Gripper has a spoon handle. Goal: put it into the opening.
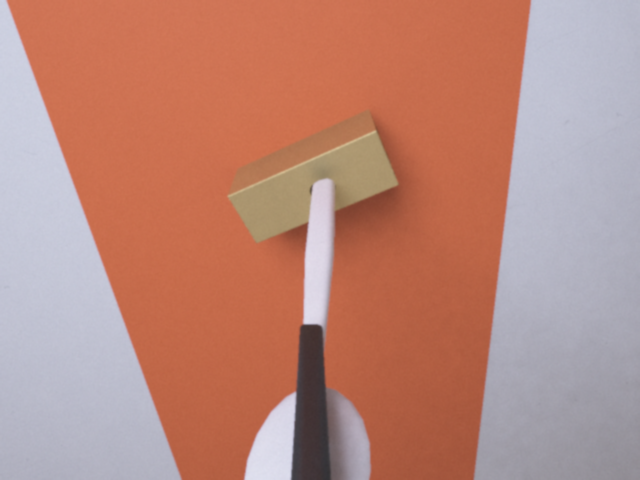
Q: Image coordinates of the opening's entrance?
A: [322, 188]
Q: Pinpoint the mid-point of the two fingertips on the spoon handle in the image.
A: [310, 346]
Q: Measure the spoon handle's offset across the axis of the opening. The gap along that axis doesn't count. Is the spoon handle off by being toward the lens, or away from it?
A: Toward the lens, 5.1 mm.
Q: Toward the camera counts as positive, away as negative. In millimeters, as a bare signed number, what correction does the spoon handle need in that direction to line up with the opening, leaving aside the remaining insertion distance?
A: -5.1
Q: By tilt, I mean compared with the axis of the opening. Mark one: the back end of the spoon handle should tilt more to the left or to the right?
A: right
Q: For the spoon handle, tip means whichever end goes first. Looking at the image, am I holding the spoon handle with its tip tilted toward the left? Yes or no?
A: No
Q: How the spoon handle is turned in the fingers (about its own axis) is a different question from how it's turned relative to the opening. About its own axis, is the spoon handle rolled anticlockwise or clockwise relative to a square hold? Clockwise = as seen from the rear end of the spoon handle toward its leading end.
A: Anticlockwise
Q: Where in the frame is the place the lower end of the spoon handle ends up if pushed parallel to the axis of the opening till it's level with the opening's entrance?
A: [324, 178]
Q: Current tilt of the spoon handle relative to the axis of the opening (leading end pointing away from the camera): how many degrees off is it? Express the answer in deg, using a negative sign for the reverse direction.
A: -1
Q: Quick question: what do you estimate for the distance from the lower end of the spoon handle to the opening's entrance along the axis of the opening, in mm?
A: 4.4
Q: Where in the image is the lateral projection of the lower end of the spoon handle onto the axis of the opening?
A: [322, 192]
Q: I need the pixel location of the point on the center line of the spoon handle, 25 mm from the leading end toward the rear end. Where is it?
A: [322, 207]
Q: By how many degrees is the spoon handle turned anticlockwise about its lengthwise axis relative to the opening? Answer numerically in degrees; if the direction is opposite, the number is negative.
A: -10
